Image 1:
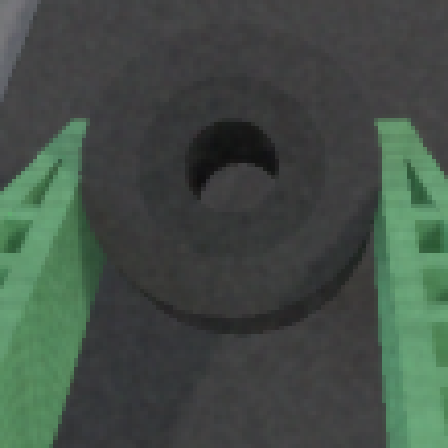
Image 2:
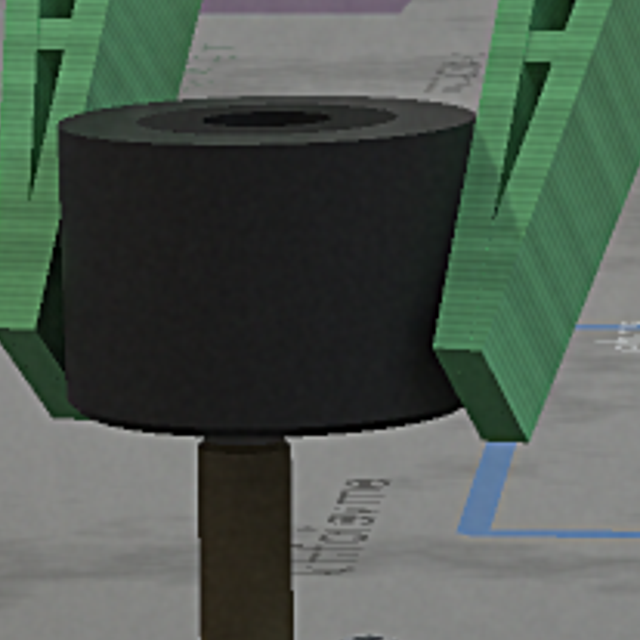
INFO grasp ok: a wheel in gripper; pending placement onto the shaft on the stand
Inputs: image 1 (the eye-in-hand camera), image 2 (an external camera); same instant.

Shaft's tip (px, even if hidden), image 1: x=279, y=252
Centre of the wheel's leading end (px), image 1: x=241, y=203
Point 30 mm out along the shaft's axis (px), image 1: x=268, y=205
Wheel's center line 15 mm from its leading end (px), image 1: x=234, y=176
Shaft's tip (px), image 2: x=244, y=438
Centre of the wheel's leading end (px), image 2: x=274, y=402
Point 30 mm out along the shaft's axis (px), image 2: x=238, y=19
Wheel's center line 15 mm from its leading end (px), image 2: x=268, y=190
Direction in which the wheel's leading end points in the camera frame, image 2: [0.02, 0.98, 0.20]
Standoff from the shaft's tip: 4 mm
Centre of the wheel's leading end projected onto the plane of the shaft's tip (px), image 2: x=274, y=453
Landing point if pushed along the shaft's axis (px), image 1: x=243, y=209

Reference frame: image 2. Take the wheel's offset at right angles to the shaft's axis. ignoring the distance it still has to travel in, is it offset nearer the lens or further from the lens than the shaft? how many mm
nearer the lens, 6 mm

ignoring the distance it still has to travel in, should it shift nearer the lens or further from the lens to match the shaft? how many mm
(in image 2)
further from the lens, 6 mm

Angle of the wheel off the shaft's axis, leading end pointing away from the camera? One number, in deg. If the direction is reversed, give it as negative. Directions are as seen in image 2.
0

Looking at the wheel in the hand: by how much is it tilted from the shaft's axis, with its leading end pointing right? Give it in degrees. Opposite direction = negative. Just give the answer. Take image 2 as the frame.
1
